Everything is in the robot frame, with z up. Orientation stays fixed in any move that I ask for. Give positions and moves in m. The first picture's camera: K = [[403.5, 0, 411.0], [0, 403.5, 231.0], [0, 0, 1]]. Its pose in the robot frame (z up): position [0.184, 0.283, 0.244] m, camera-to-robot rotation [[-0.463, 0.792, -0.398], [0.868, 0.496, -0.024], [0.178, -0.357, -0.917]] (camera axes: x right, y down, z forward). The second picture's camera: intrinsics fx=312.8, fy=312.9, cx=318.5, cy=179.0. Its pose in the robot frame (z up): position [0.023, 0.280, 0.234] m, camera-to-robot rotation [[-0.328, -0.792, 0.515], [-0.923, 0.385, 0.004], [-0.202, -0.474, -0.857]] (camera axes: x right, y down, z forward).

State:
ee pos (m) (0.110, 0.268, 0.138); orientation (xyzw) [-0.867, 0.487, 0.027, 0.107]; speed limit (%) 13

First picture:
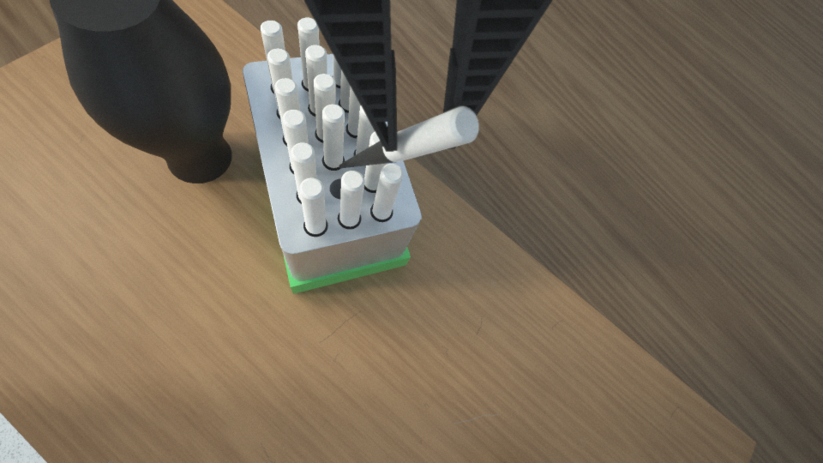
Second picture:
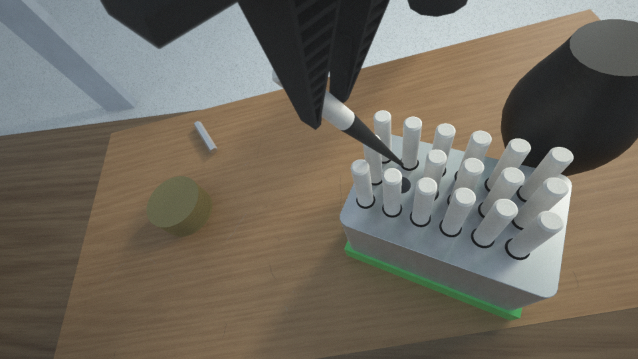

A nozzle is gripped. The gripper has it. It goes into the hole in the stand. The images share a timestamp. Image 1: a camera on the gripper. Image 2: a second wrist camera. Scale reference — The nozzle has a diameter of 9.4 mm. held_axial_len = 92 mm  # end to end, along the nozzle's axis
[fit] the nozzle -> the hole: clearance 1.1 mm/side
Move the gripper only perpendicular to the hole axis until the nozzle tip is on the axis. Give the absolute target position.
(0.110, 0.268, 0.138)
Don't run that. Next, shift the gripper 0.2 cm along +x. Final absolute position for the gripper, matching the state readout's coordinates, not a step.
(0.112, 0.268, 0.138)
